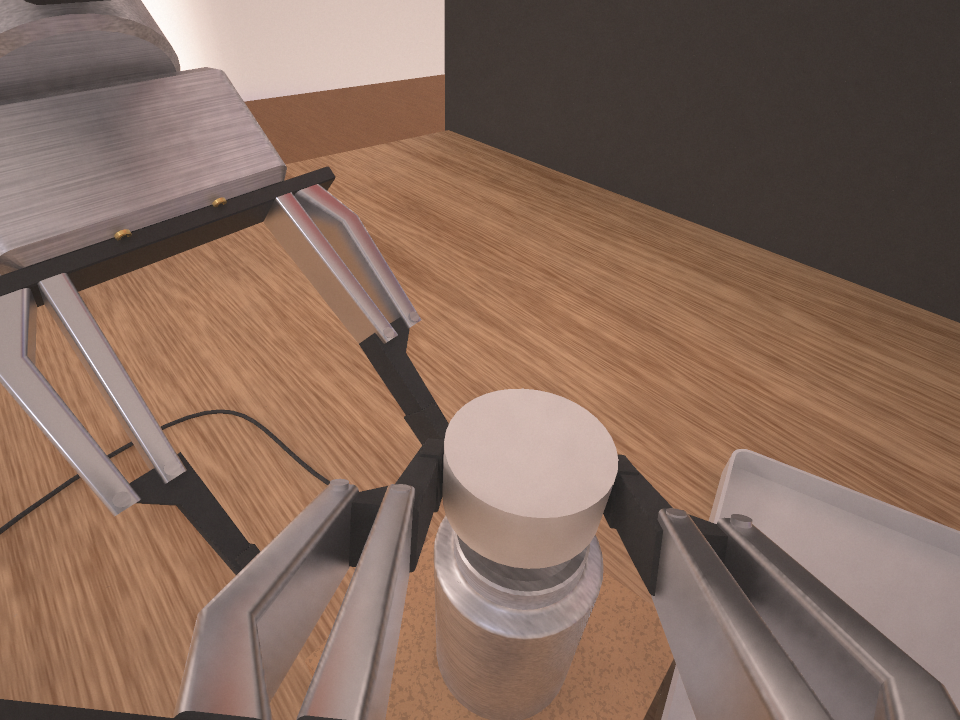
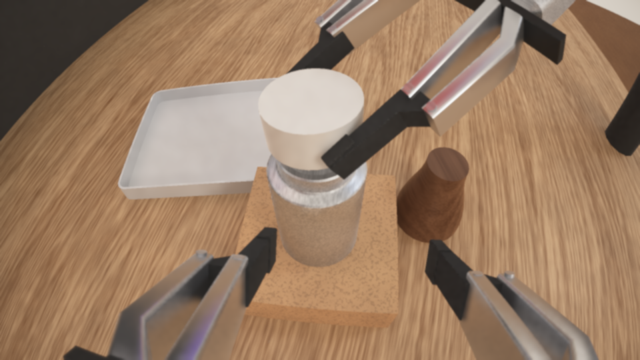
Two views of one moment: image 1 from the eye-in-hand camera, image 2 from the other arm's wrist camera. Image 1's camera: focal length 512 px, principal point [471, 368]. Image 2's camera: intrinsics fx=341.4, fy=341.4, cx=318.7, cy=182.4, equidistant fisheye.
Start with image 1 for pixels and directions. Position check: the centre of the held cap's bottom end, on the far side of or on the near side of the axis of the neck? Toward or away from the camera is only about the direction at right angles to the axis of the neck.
far side
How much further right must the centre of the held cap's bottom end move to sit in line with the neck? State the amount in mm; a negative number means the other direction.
2.0
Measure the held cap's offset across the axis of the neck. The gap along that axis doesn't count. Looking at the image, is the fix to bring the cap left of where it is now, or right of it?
The fix is to bring it right.
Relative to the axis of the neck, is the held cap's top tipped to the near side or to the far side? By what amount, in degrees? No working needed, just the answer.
far side, 2°
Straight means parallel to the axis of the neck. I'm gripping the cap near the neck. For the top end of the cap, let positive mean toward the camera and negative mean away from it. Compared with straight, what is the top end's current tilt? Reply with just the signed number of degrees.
-2
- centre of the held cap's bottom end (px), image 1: [521, 496]
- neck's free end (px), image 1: [522, 527]
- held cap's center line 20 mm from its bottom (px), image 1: [528, 455]
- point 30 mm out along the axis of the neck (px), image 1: [531, 473]
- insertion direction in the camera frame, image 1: [-0.03, 0.77, 0.64]
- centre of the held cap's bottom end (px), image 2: [314, 133]
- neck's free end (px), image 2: [316, 149]
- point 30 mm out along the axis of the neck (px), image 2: [314, 109]
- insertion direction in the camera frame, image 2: [0.01, 0.61, 0.79]
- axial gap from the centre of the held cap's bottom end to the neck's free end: 15.1 mm
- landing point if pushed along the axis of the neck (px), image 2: [314, 152]
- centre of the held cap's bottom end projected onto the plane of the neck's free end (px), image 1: [517, 522]
